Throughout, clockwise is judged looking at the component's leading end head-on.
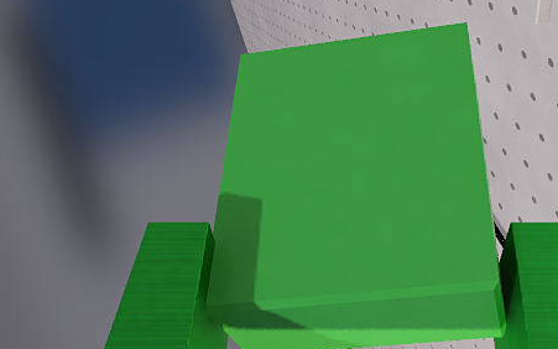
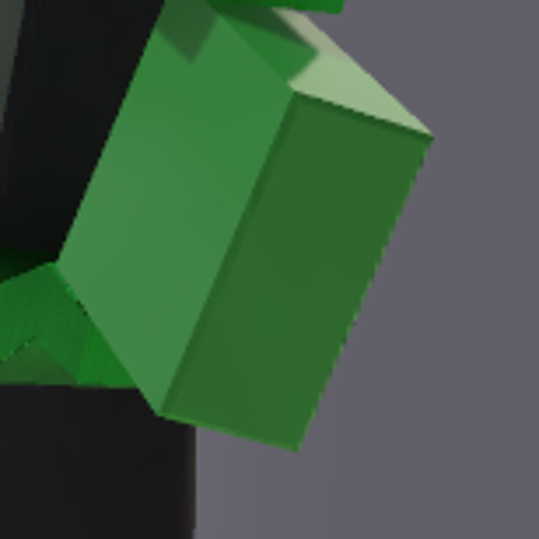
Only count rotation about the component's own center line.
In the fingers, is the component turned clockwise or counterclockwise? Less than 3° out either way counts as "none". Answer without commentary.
Clockwise

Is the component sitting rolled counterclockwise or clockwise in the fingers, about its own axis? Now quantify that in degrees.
12° clockwise

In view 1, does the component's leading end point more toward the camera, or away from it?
Away
